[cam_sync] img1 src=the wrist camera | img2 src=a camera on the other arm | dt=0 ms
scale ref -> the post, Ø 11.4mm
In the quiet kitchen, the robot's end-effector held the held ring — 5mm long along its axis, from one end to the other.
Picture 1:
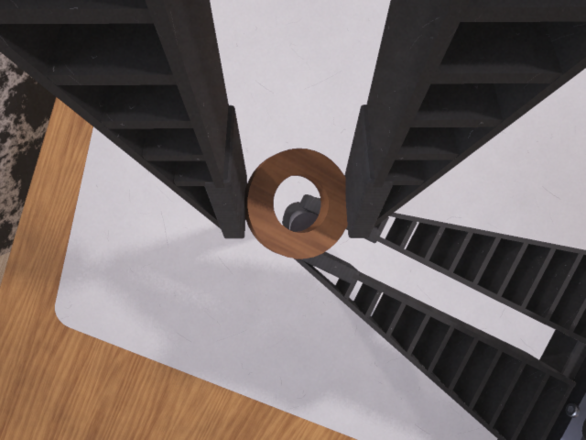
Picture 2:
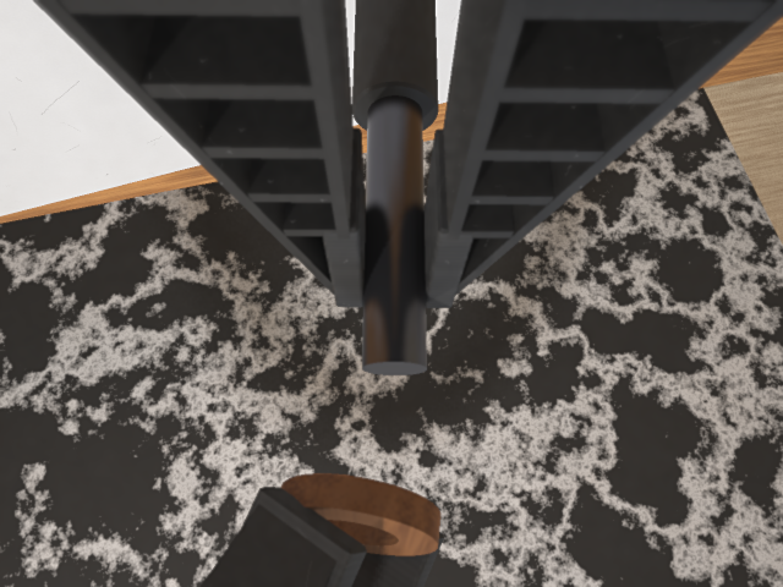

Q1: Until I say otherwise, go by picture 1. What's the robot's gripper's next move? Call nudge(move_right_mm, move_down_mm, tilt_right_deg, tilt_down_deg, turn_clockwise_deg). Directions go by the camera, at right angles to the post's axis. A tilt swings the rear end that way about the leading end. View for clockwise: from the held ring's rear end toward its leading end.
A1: nudge(4.4, 8.5, -18, 1, 0)
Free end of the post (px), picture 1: (307, 230)
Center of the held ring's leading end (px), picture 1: (295, 203)
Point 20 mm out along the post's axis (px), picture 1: (311, 235)
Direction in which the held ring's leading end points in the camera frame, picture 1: [-0.31, -0.03, 0.95]
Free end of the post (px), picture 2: (394, 369)
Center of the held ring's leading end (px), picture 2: (360, 501)
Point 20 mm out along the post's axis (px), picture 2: (394, 489)
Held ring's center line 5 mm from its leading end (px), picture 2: (355, 531)
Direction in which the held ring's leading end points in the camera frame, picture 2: [0.16, -0.80, 0.58]
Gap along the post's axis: 22 mm
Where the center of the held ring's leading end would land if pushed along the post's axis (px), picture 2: (363, 377)
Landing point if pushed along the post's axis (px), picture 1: (293, 203)
